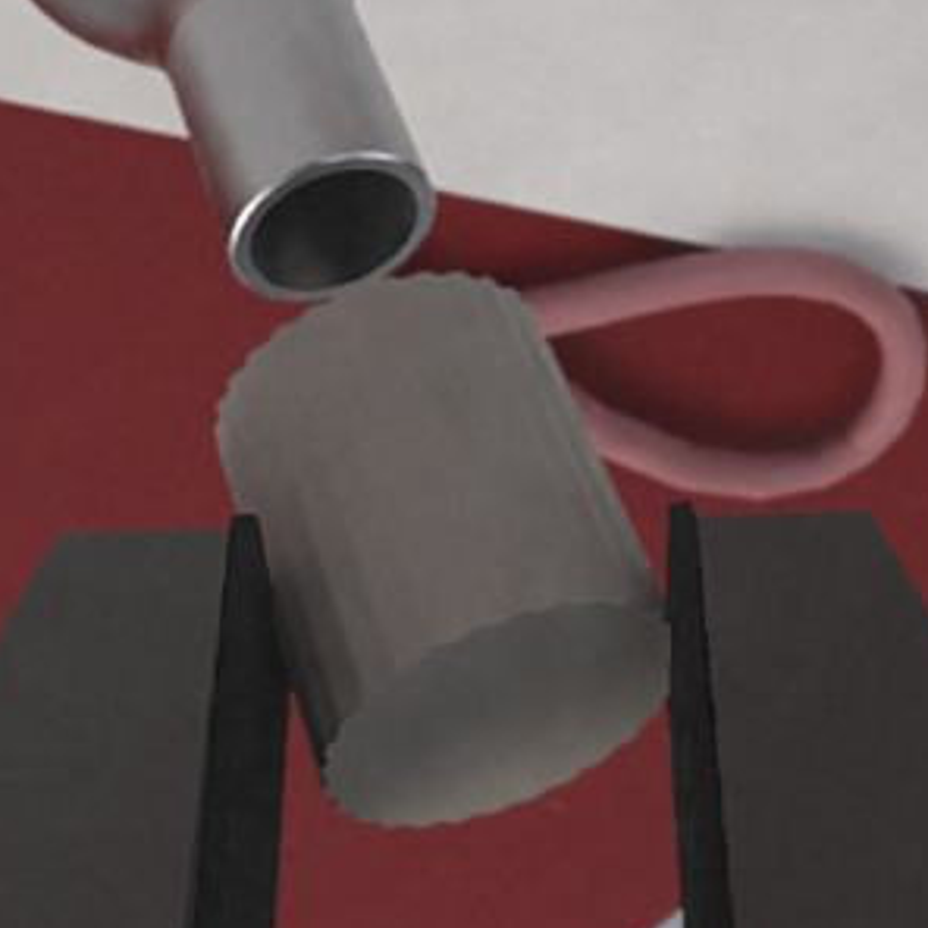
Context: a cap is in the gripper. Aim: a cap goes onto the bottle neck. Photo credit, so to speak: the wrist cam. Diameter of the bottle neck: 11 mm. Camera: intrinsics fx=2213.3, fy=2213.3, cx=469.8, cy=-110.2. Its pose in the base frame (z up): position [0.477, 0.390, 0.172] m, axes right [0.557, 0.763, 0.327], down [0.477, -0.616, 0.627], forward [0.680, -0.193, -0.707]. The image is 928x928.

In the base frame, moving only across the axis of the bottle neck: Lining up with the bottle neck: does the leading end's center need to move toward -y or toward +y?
+y
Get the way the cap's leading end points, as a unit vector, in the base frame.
[0.00, 0.00, -1.00]
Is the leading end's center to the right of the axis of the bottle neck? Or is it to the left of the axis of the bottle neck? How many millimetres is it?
left, 0.6 mm
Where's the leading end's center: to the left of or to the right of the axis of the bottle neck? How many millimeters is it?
left, 0.6 mm
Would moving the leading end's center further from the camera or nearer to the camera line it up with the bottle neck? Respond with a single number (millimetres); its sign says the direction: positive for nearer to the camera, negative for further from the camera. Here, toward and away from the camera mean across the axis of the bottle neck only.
0.8
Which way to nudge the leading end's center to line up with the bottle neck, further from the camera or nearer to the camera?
nearer
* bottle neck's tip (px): (335, 231)
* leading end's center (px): (381, 388)
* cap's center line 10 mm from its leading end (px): (447, 562)
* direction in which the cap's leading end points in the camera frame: [-0.33, -0.63, 0.70]
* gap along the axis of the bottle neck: 9.4 mm
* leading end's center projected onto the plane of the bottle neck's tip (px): (326, 245)
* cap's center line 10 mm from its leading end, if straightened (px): (447, 561)
